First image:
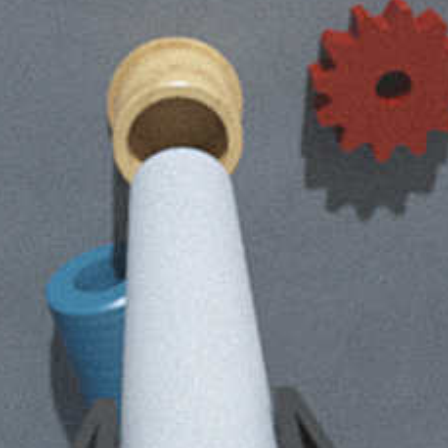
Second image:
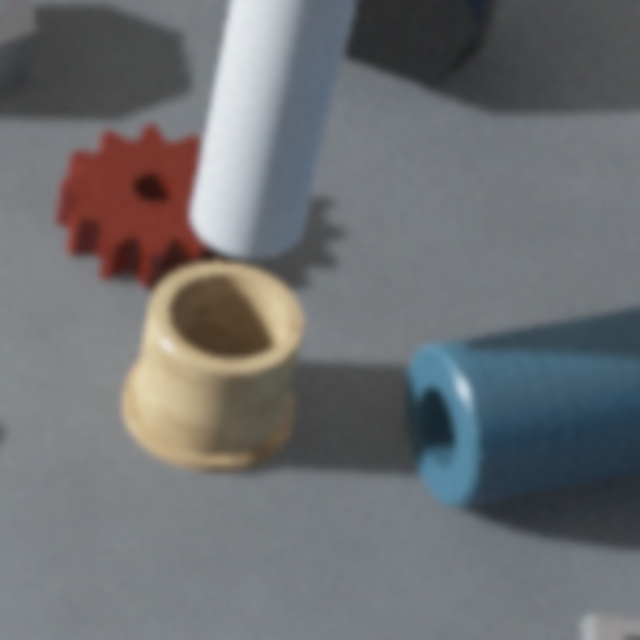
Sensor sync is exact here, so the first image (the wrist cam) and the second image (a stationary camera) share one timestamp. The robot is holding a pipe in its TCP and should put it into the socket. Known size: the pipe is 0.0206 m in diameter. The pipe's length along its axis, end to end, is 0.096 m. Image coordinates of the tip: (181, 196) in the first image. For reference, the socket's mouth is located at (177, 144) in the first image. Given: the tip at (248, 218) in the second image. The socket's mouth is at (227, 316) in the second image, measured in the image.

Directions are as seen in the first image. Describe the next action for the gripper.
It's lined up and straight, so guide it straight in.
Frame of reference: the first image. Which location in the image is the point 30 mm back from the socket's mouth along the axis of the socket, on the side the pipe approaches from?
(181, 205)
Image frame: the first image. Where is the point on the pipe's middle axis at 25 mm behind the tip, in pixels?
(185, 258)
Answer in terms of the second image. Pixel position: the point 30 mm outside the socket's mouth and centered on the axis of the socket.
(251, 203)
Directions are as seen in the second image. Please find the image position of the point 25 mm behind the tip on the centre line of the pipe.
(269, 118)
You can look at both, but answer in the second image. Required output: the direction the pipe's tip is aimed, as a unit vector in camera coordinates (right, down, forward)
[-0.02, 0.63, 0.77]
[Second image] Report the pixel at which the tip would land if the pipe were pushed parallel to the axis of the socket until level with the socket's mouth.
(227, 316)
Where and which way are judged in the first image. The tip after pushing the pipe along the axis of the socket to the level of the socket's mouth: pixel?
(177, 144)
